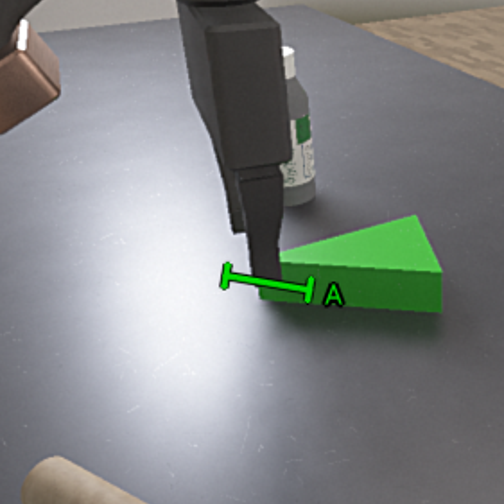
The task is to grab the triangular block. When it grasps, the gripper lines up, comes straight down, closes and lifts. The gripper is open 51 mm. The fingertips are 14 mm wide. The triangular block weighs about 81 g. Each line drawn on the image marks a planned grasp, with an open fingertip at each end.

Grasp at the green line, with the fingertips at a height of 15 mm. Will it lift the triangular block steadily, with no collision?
No
